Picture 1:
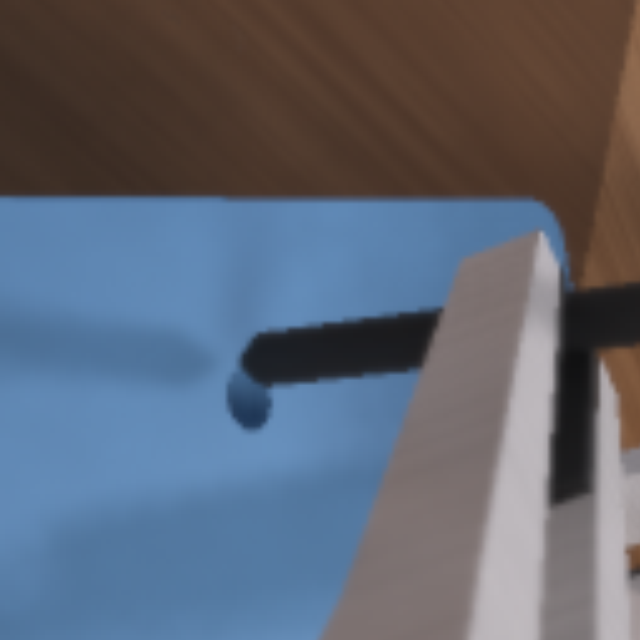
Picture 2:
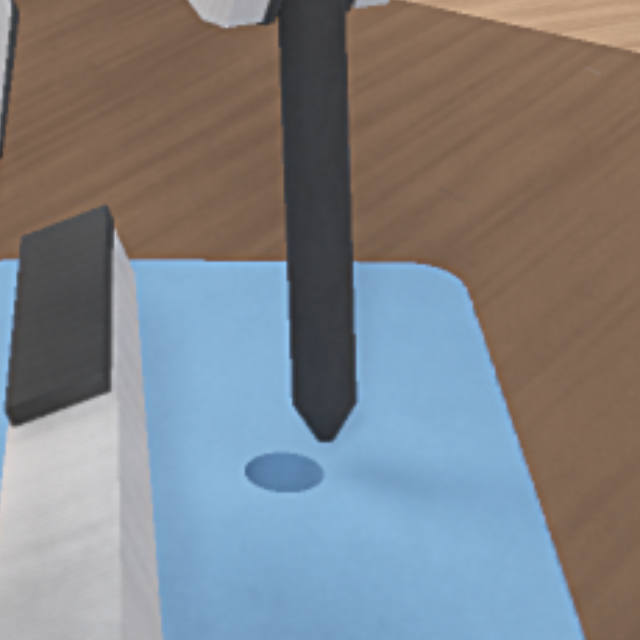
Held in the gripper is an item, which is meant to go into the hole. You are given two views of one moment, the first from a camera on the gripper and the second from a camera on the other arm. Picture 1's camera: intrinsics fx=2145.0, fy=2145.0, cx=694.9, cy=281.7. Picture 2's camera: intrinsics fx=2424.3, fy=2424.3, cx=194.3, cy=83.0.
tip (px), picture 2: (325, 439)
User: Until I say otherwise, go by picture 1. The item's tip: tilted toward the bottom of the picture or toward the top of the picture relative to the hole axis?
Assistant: up
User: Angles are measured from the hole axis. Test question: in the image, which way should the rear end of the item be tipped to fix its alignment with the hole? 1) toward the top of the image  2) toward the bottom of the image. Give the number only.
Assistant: 1
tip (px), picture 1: (244, 362)
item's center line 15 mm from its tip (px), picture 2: (319, 241)
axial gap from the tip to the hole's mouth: 2 mm
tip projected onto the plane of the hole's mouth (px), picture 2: (324, 459)
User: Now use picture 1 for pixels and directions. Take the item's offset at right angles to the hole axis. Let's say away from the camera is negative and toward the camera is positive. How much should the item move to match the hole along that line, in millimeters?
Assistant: -2 mm
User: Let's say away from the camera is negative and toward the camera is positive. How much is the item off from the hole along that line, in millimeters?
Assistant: +2 mm
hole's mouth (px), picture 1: (249, 398)
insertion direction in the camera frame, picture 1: [-0.86, 0.18, 0.47]
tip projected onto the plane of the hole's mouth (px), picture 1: (229, 365)
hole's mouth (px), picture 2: (284, 472)
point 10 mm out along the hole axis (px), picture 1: (338, 380)
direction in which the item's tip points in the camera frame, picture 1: [-0.79, 0.10, 0.60]
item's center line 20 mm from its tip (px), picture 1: (408, 342)
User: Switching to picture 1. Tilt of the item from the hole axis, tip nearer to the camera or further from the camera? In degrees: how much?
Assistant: further, 8.9°
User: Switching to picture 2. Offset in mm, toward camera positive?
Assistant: -2 mm
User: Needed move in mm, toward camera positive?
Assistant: 2 mm
